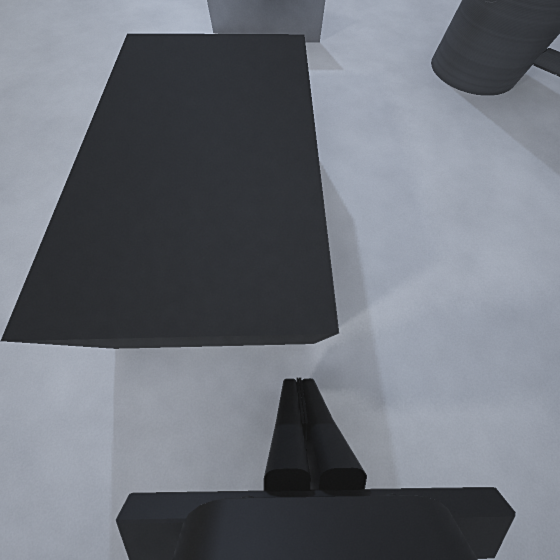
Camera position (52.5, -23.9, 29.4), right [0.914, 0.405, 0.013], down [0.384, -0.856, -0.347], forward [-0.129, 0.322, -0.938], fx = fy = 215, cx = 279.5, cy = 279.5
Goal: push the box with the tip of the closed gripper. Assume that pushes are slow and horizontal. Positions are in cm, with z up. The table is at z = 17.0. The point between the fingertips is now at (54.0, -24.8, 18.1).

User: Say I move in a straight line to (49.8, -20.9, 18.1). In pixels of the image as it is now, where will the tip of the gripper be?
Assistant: (254, 284)

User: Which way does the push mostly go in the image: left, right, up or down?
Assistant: up

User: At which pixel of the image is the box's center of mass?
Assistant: (216, 181)

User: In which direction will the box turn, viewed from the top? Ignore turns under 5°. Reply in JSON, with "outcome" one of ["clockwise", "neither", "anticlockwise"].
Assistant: {"outcome": "neither"}

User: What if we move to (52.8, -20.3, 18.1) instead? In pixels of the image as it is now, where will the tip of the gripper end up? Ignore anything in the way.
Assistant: (309, 296)

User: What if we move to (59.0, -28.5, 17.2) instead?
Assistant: (372, 530)
